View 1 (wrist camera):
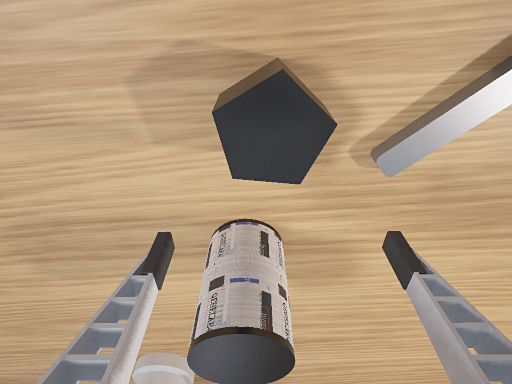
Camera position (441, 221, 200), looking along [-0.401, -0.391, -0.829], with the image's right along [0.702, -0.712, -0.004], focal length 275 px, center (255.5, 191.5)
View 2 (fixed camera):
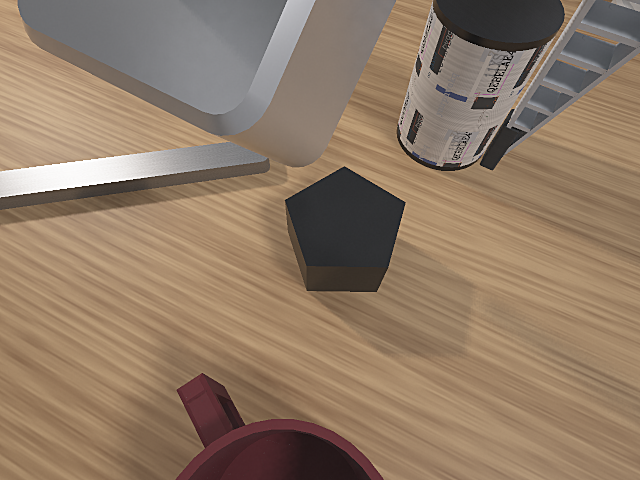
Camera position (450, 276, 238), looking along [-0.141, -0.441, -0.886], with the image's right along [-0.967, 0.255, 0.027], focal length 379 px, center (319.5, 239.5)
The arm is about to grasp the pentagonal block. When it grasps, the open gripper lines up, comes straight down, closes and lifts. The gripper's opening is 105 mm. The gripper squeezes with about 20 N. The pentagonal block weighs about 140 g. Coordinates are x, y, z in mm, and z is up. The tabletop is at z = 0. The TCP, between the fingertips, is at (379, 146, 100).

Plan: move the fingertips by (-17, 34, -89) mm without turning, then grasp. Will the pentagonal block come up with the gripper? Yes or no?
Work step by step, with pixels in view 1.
Open fingertips: (153, 144) and (293, 143)
Their height above the table: 11 mm
Way in: a finger hits the pentagonal block at (299, 169).
Answer: No

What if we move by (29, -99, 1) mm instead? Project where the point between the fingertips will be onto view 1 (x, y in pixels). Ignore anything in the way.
(427, 302)

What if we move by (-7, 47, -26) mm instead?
(203, 164)
